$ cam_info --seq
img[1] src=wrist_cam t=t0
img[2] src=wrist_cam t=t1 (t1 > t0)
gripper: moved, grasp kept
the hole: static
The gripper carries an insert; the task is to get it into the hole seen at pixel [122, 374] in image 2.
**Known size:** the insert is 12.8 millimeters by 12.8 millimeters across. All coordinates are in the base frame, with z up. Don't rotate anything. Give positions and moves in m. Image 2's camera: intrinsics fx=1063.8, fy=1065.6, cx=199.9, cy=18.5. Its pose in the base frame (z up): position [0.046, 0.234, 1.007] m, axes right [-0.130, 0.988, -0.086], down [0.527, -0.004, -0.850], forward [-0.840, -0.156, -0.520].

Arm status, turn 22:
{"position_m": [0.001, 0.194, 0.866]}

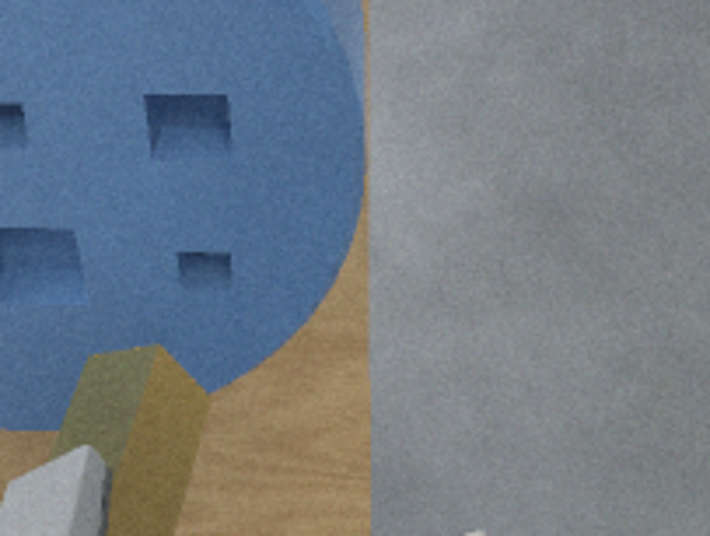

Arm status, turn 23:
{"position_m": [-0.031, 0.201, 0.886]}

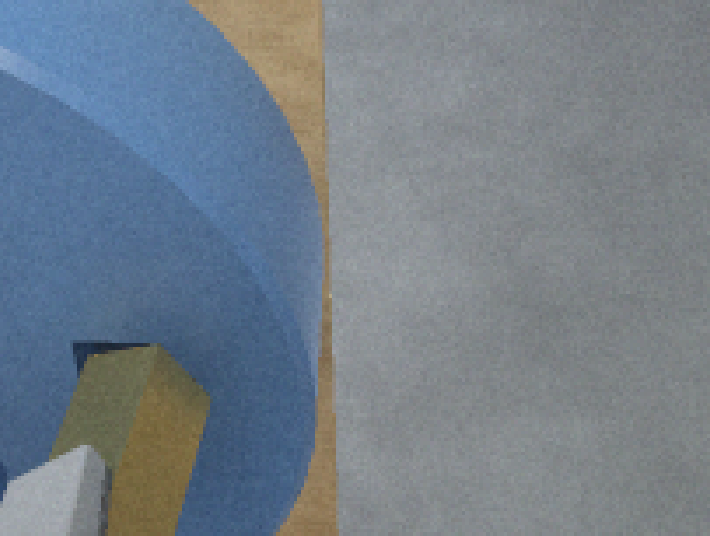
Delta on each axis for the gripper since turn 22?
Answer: [-0.032, 0.007, 0.020]
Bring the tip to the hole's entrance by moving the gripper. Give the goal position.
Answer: [-0.033, 0.196, 0.883]
